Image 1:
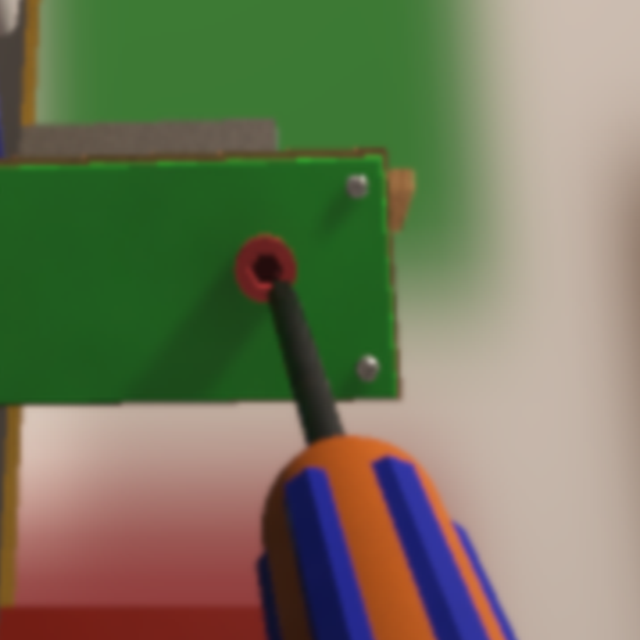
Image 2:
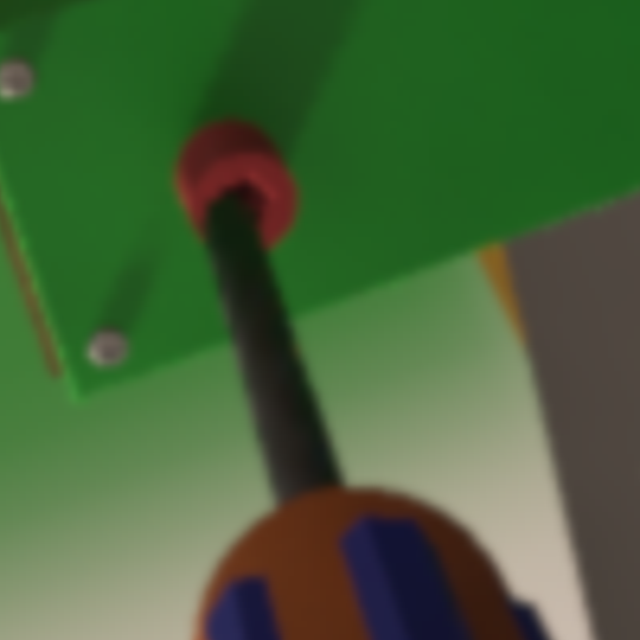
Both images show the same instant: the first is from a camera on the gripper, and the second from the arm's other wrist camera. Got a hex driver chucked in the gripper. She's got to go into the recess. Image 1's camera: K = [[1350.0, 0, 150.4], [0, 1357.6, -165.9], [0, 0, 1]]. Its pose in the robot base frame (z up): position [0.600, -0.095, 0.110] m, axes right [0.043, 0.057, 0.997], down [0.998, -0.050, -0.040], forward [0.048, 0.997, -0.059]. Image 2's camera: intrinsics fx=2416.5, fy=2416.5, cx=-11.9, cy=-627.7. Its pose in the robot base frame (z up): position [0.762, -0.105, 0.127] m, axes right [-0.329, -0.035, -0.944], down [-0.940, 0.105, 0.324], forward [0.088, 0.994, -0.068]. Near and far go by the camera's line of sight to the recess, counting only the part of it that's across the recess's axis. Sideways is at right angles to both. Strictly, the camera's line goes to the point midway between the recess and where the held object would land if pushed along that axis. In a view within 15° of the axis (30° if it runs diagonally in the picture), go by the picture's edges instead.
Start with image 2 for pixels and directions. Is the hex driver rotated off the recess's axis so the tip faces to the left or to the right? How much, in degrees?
2° right
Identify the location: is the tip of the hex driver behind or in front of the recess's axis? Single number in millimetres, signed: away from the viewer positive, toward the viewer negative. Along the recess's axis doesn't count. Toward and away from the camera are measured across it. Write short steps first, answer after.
Tip at (227, 218), recess at (244, 205)
Gap along the axis ≈ 7.2 mm
Pushed straight in, it lands at (211, 184)
Its miss has a component of 33.1 px toward the viewer
Scale that way ≈ 8.77 px/mm
Offset = 33.1 / 8.77 = 3.8 mm
=> -3.8
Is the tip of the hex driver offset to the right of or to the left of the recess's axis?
Left
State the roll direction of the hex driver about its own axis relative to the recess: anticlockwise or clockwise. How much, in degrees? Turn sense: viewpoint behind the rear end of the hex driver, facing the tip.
Unclear from this view: somewhere between 24° clockwise and 4° anticlockwise. A closer look or another angle would help.
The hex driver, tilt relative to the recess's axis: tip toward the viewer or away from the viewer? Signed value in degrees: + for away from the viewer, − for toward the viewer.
12
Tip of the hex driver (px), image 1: (281, 294)
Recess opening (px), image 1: (265, 270)
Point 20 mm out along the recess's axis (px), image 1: (267, 280)
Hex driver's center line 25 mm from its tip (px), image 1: (296, 343)
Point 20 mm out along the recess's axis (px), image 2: (291, 307)
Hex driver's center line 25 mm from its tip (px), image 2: (254, 309)
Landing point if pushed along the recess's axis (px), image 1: (280, 289)
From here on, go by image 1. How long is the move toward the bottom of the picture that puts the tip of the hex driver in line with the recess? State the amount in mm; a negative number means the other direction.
-3.5
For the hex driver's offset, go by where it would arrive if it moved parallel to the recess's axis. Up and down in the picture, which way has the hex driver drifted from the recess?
Down
